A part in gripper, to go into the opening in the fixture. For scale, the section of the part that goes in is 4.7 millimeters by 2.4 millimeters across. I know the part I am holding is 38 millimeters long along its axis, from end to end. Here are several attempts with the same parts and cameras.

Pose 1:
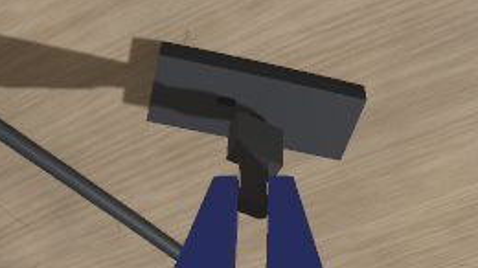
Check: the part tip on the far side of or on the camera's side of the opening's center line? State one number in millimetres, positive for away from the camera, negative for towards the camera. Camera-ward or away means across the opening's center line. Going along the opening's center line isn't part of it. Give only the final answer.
2.8
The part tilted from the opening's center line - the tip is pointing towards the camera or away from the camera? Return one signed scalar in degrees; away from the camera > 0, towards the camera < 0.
0
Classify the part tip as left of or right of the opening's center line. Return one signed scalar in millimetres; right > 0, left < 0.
9.1
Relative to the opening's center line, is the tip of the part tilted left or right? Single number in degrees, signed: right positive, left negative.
0
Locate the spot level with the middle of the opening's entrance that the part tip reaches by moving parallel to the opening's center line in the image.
(257, 111)

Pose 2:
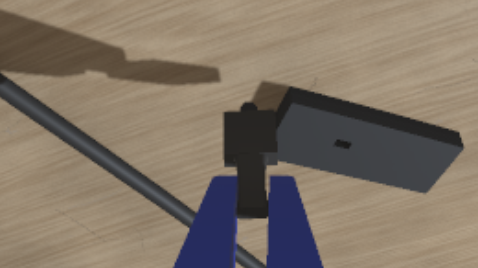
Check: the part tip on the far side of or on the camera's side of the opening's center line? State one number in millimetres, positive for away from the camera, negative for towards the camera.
-22.4
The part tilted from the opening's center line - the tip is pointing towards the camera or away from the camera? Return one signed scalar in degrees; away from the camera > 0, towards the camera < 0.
-3
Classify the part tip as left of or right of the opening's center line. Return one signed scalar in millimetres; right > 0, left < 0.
-25.8
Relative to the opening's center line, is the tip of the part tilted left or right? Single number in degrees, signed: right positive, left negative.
1
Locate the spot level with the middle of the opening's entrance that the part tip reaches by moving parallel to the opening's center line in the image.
(248, 102)

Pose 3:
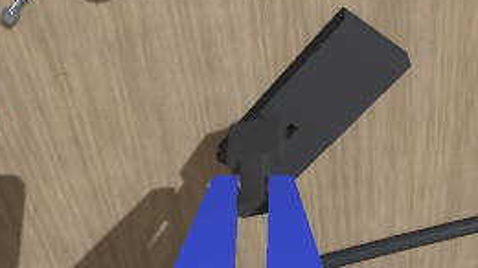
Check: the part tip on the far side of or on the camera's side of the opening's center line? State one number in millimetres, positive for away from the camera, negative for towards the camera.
-6.4
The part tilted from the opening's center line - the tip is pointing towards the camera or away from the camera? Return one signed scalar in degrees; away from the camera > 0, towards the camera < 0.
-2
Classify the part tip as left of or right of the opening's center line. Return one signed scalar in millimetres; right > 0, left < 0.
-9.1
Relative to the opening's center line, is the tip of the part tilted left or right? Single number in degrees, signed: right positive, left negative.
1
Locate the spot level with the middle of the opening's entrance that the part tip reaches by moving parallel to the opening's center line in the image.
(257, 114)

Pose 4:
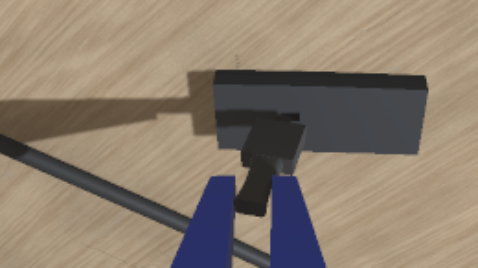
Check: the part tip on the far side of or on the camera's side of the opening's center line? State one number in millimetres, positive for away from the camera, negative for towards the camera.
-0.1
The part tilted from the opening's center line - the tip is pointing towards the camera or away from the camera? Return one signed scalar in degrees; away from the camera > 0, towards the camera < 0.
0
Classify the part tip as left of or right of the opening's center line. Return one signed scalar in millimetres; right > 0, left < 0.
-1.3
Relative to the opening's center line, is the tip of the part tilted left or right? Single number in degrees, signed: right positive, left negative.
11
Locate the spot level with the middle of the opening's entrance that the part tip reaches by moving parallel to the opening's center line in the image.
(285, 116)

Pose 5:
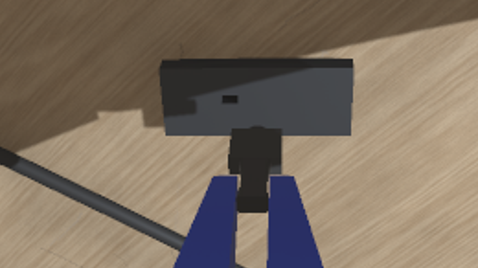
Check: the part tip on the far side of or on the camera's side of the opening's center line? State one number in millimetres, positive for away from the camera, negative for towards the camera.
-1.6
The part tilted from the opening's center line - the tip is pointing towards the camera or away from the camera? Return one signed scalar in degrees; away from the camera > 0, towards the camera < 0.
-1
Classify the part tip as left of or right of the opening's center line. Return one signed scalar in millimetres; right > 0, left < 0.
9.3
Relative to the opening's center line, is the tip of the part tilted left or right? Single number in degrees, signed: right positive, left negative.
0
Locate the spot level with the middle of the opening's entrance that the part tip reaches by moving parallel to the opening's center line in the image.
(259, 98)

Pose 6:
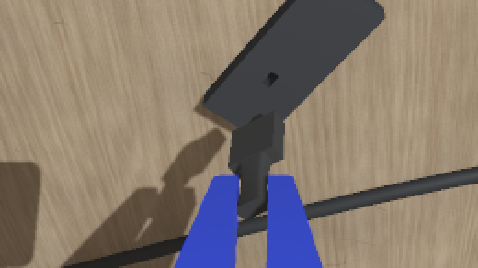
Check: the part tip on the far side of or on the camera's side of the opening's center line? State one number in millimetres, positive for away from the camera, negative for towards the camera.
-0.5
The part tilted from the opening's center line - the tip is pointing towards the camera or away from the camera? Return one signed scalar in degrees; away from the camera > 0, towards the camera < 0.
0
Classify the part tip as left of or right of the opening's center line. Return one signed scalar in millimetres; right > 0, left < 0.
-2.7
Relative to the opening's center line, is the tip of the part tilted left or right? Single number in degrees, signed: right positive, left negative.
0
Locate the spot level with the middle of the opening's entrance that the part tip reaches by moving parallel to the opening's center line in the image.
(261, 77)

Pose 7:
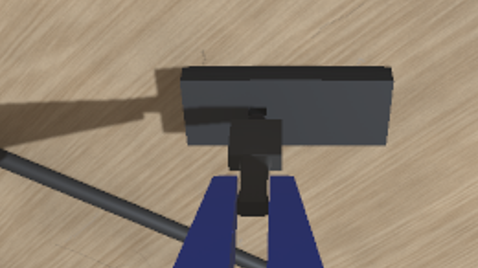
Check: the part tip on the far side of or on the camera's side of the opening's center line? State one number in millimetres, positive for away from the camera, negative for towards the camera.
0.0
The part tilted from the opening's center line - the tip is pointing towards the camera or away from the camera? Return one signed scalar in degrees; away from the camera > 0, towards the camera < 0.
0
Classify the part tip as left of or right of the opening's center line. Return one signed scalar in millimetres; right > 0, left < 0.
0.0
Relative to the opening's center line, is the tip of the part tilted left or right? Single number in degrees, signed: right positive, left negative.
0
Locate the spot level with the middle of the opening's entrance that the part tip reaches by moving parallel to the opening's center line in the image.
(257, 111)

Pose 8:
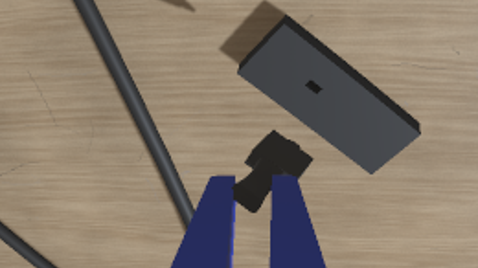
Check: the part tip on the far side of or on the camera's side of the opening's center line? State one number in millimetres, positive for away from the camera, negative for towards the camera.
2.4
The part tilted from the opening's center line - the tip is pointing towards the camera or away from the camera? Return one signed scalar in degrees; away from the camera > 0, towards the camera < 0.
12
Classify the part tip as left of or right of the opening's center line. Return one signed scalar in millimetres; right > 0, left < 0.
-3.4
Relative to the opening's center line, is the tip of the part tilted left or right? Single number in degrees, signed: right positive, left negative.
15
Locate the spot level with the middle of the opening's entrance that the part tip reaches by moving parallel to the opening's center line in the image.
(302, 92)
